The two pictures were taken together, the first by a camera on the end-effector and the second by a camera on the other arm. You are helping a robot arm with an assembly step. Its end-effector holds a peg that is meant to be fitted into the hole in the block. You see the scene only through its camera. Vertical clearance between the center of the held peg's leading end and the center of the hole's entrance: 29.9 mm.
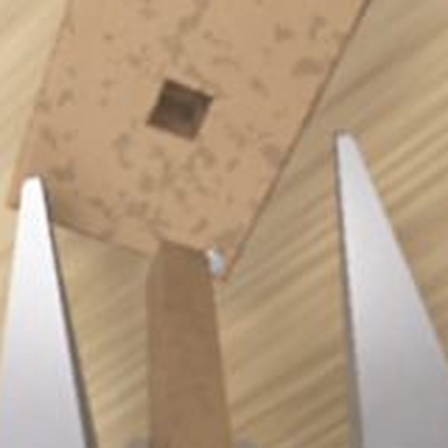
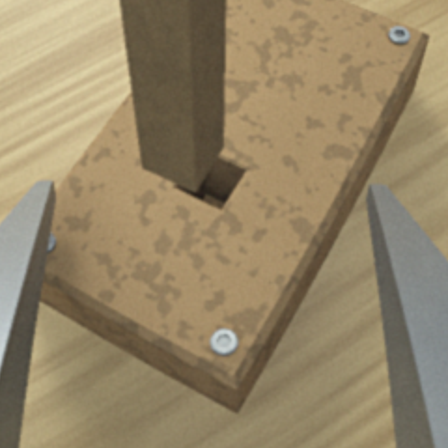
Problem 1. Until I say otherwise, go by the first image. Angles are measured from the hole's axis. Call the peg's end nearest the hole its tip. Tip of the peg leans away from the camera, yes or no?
Yes
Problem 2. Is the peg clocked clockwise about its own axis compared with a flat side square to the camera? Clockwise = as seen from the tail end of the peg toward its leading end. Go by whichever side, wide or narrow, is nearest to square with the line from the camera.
yes
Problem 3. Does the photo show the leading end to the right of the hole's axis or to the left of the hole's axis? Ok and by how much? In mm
left, 0.9 mm
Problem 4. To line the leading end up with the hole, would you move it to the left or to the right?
right
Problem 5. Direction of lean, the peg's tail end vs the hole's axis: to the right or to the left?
right
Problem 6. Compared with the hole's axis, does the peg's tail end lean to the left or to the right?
right
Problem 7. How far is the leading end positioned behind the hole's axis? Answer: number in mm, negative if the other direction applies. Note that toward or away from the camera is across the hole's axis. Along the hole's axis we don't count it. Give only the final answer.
14.5
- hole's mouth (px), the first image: [180, 112]
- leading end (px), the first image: [177, 266]
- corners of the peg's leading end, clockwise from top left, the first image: [161, 237], [208, 252], [191, 293], [145, 279]
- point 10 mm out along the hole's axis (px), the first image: [181, 135]
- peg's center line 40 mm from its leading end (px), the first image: [186, 404]
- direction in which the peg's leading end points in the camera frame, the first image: [-0.03, -0.60, 0.80]
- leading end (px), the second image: [183, 157]
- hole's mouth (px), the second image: [211, 177]
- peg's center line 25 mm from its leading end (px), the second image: [175, 30]
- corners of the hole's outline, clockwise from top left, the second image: [202, 147], [247, 168], [221, 209], [175, 186]
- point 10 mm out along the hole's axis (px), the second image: [209, 148]
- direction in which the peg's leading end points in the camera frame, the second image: [0.02, 0.56, 0.83]
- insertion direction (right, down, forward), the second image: [0.06, 0.52, 0.85]
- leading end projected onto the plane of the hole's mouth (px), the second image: [195, 248]
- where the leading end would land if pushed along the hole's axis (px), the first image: [176, 184]
